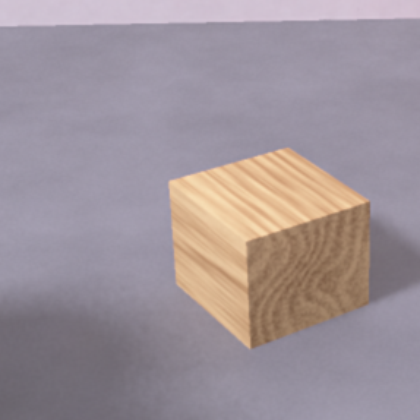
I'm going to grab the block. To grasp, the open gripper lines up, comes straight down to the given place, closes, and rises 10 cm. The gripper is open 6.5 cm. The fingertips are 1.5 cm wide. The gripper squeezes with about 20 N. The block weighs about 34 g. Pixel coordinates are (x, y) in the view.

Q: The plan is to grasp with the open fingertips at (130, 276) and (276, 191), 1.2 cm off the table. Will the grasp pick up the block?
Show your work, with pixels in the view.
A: Way in: clear.
The fingers overlap it by 2.2 cm from their tips.
They meet a corner or a slope.
That's too steep for friction to hold.
Answer: No.
